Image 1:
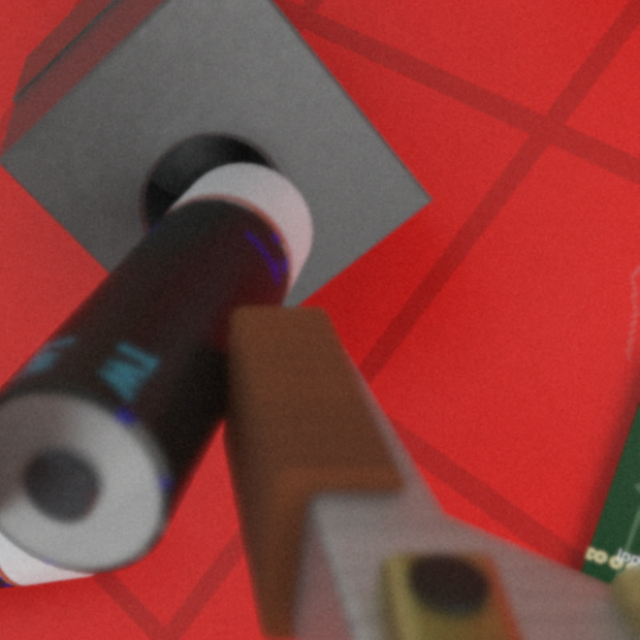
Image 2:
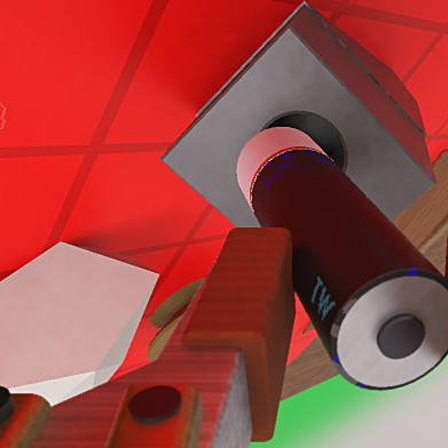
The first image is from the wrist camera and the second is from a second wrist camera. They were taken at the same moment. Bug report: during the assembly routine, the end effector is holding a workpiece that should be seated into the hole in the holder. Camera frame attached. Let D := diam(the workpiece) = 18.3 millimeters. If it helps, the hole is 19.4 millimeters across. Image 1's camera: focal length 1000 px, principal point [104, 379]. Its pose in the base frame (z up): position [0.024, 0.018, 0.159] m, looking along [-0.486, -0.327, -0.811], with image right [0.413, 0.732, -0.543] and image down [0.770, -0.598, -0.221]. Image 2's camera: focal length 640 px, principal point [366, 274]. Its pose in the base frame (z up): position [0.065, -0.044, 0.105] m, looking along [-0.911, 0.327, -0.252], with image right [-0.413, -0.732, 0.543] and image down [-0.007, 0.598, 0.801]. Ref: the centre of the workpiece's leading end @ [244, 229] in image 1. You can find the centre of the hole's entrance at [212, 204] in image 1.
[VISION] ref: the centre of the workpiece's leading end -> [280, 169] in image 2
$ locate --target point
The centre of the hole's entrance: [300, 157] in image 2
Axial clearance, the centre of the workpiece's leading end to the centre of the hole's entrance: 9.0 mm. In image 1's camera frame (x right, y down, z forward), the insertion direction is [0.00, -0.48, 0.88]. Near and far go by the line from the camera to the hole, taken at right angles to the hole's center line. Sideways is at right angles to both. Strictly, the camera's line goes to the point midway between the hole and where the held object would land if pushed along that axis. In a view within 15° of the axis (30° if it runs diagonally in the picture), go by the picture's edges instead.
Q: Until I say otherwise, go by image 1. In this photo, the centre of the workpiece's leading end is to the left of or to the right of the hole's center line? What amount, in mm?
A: Right, 3 mm

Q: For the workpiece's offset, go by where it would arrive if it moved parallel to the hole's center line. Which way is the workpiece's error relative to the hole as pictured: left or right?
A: Right

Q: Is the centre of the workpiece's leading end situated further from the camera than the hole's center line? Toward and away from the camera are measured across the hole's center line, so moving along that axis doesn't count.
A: Yes

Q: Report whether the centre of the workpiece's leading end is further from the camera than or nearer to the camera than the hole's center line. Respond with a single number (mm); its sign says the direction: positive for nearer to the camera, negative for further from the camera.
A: -2

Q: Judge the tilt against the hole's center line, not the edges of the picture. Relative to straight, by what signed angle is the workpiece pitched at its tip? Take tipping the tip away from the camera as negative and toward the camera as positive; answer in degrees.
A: -7.6°

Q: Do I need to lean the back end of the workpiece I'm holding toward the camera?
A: No.

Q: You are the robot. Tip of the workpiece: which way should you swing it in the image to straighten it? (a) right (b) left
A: b

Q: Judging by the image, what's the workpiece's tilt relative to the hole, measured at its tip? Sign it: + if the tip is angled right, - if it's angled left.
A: 18.6°
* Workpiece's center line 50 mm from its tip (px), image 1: [123, 399]
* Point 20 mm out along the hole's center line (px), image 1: [227, 256]
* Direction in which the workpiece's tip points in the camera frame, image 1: [0.34, -0.44, 0.83]
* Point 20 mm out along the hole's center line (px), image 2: [291, 190]
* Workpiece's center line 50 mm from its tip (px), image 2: [359, 279]
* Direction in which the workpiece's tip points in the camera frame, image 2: [-0.34, -0.46, 0.82]
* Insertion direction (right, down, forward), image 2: [0.00, -0.48, 0.88]
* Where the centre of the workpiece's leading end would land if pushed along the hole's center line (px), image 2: [284, 155]
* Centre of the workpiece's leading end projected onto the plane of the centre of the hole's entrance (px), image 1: [236, 207]
